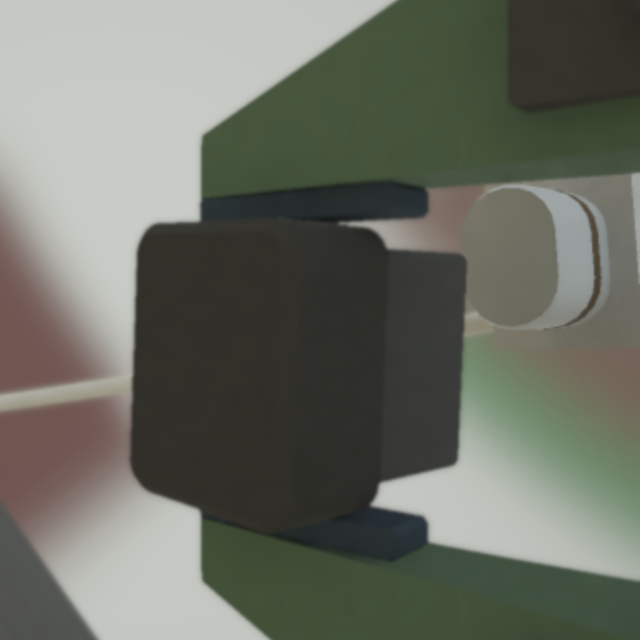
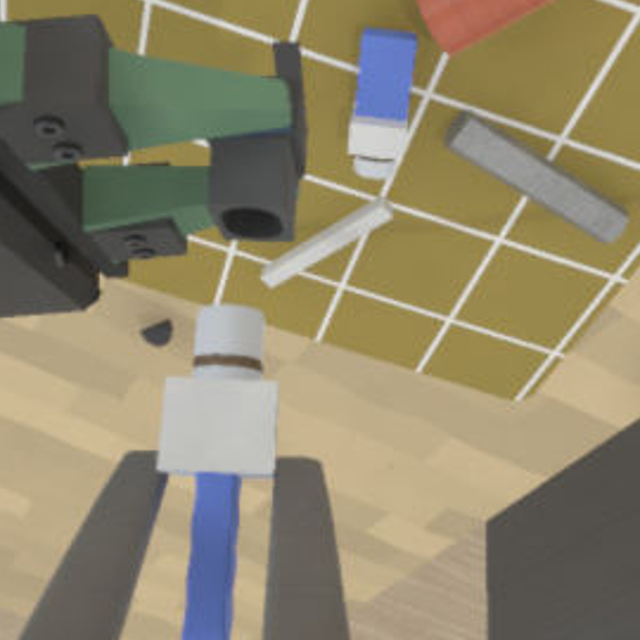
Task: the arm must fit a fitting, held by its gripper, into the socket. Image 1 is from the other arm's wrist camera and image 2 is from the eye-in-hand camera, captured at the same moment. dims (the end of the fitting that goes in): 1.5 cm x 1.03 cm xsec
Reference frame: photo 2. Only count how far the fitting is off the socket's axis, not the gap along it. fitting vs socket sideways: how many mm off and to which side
2 mm, left
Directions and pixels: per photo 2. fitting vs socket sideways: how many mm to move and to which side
2 mm, right
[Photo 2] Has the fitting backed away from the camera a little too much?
No
